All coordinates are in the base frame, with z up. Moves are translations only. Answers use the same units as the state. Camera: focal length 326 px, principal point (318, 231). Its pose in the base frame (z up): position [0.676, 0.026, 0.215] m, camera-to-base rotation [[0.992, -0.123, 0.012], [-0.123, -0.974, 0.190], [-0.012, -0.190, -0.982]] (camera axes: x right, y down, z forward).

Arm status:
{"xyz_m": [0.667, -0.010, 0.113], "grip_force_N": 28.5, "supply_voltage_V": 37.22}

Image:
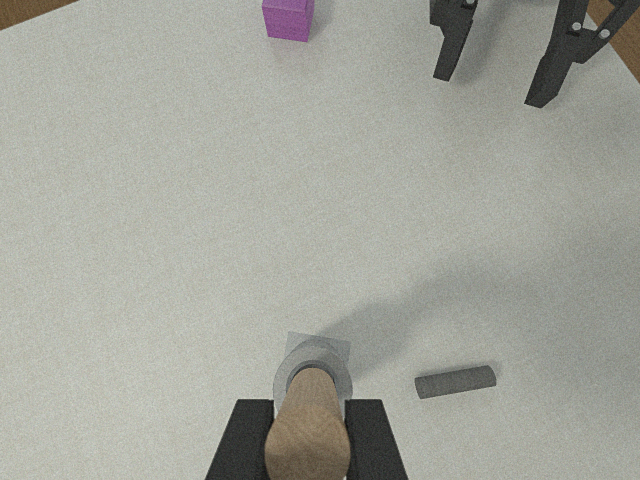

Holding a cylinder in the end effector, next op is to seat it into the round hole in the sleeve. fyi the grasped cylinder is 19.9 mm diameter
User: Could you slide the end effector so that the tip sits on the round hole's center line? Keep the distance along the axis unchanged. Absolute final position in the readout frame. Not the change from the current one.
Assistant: [0.667, -0.010, 0.113]
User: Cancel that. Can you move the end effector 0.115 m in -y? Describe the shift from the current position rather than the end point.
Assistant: [0.000, -0.115, 0.000]
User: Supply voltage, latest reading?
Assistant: 37.22 V
